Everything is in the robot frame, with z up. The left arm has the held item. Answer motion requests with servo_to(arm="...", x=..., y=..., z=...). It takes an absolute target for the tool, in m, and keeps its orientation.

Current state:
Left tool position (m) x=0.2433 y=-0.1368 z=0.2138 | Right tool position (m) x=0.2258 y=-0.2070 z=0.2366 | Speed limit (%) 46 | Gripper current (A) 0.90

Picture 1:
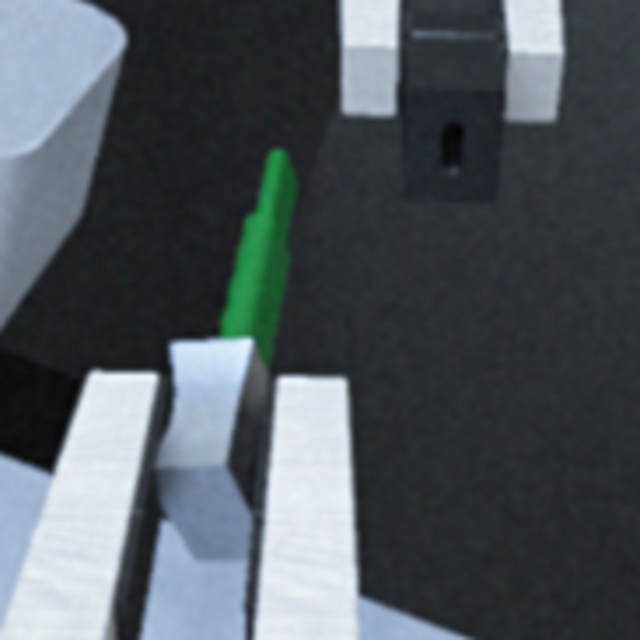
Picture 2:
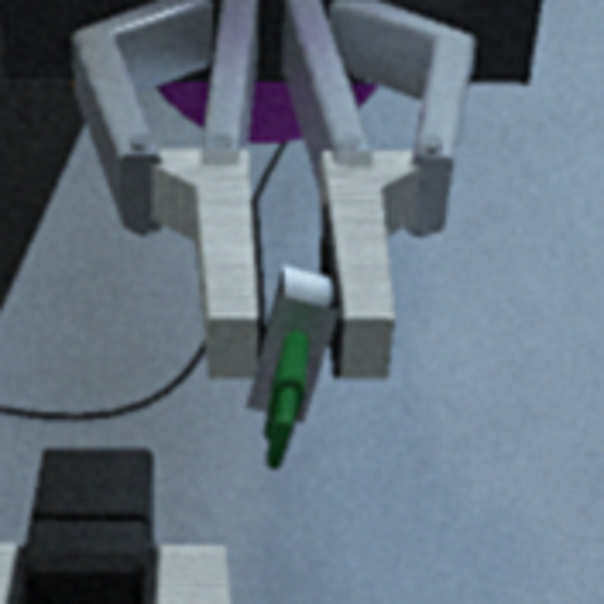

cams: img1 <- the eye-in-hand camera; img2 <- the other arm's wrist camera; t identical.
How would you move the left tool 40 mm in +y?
servo_to(arm="left", x=0.2433, y=-0.0968, z=0.2138)
